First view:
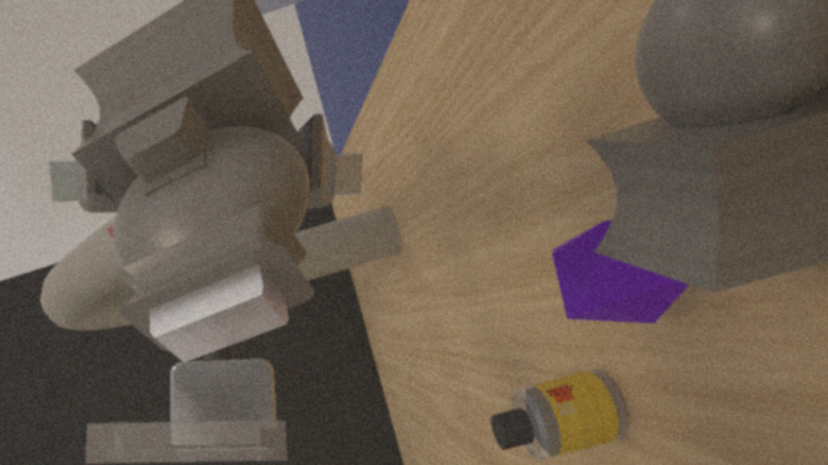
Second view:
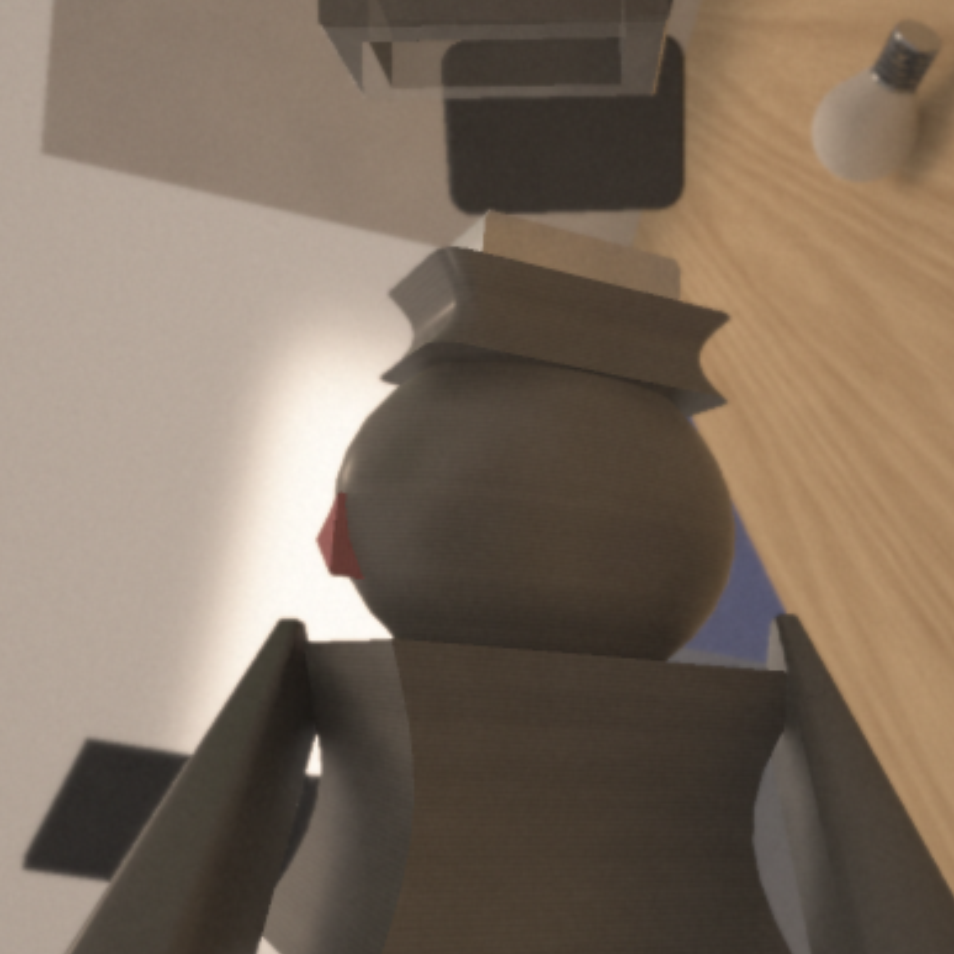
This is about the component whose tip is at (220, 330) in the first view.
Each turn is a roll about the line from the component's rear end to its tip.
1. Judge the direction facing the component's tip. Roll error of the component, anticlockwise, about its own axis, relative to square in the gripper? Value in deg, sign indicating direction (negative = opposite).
+28

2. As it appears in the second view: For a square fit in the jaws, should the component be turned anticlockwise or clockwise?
anticlockwise

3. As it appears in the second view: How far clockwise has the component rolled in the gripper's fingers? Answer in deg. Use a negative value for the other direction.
+28

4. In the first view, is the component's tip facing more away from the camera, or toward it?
toward
